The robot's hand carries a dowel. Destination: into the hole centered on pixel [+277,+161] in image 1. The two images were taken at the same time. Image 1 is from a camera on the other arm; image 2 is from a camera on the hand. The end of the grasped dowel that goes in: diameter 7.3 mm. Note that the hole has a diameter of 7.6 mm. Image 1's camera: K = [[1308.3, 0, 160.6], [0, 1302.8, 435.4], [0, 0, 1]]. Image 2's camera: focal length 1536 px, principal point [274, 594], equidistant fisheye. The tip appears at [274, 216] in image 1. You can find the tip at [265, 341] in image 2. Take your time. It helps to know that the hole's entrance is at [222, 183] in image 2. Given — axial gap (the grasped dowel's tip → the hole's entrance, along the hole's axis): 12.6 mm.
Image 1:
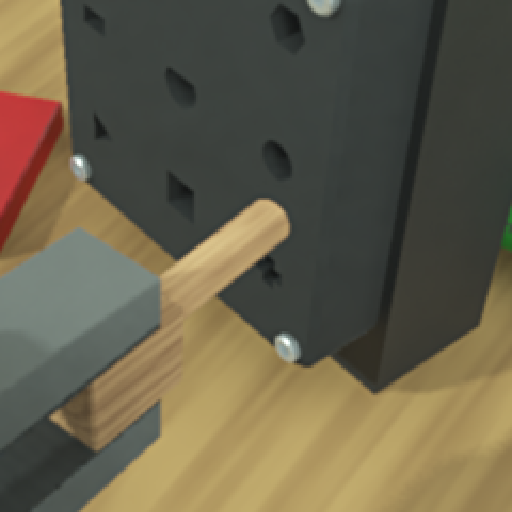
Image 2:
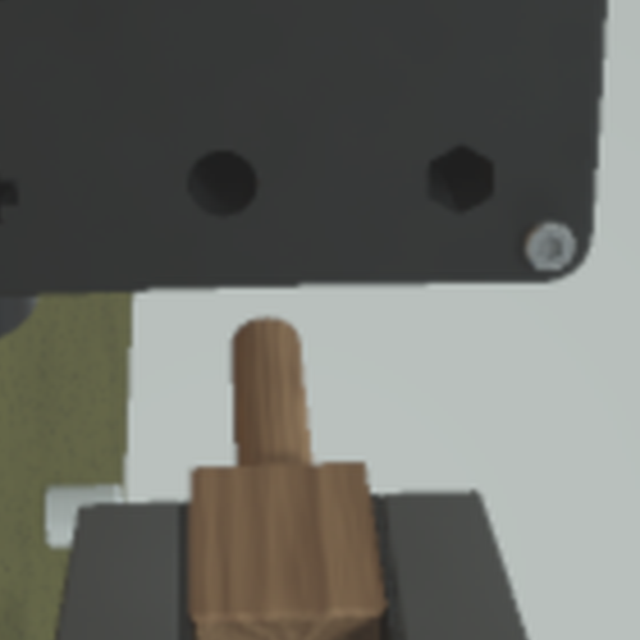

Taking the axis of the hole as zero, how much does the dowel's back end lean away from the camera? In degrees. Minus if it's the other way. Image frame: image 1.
-6.9

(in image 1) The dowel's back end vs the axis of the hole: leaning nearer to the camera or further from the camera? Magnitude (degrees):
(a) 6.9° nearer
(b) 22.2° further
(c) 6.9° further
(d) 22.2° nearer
a

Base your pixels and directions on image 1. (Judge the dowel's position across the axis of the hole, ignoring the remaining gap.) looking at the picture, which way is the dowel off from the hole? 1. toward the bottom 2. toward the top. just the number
1

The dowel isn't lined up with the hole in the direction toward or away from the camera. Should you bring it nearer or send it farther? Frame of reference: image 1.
Farther

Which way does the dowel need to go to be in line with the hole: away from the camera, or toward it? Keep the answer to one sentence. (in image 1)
It needs to go away from the camera.

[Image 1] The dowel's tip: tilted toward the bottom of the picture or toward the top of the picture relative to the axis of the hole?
Up

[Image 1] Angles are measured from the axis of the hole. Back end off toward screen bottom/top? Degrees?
Toward screen bottom, 7.0°

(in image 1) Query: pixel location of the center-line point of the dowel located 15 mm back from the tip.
[211, 266]

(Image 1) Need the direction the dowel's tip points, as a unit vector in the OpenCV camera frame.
[0.67, -0.58, 0.46]

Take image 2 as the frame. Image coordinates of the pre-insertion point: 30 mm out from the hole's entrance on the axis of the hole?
[220, 287]

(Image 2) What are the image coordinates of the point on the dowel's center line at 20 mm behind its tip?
[273, 459]

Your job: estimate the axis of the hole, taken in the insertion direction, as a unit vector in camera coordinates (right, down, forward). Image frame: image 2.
[-0.03, -0.55, 0.83]

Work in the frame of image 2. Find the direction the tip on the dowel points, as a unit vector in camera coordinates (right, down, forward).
[-0.04, -0.68, 0.73]

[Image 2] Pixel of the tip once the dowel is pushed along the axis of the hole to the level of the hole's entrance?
[263, 295]

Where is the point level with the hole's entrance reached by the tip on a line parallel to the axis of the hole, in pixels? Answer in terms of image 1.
[333, 183]

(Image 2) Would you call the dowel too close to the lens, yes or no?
No

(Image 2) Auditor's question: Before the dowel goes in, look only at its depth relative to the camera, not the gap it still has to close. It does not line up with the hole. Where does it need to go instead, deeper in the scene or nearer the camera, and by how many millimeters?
Nearer the camera, 13 mm

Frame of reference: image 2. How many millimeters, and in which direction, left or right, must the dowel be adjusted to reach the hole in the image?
4 mm, left

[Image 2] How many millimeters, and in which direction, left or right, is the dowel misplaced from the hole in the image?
4 mm, right

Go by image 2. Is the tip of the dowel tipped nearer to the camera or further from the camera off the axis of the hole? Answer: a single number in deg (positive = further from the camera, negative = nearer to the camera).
-9.7
